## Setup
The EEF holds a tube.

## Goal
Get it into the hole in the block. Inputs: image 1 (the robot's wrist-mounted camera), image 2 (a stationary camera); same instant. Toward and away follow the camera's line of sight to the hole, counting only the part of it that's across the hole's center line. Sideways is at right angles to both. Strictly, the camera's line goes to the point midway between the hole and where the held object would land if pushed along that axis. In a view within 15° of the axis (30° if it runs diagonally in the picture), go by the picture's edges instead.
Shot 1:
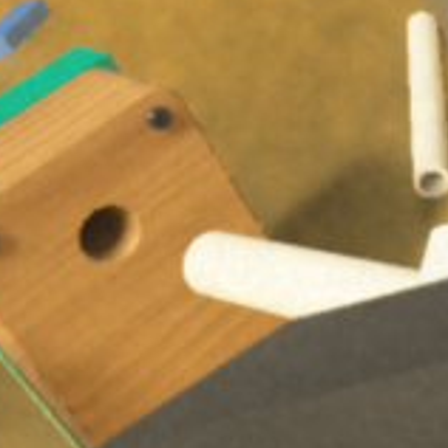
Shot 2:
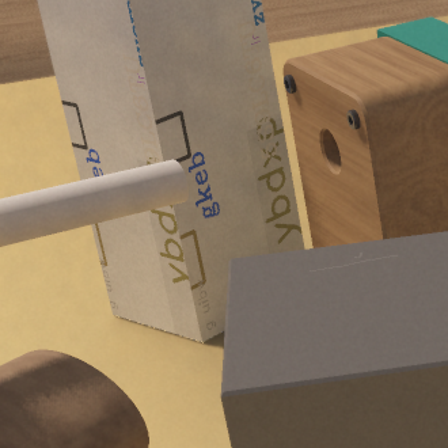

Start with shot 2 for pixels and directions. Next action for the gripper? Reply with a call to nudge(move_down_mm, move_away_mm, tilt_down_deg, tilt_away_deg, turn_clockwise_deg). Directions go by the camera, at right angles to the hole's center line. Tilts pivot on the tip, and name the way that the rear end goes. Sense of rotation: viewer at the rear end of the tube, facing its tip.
nudge(2.2, 3.3, 1, 7, 0)
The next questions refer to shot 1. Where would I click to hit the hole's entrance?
[109, 233]
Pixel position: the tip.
[213, 262]
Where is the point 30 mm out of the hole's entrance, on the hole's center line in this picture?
[192, 279]
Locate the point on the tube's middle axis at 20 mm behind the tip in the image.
[293, 281]
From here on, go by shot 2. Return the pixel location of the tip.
[178, 180]
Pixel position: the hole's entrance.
[330, 151]
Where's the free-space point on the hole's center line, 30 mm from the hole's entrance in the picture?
[203, 185]
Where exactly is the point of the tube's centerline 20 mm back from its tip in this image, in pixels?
[88, 202]
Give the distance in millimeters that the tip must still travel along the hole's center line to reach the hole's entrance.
35.9 mm
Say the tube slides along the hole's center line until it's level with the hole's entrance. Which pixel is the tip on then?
[332, 140]
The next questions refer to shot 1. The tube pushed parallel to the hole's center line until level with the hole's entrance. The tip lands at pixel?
[111, 210]
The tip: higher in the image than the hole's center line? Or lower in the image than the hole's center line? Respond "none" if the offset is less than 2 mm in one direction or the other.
higher
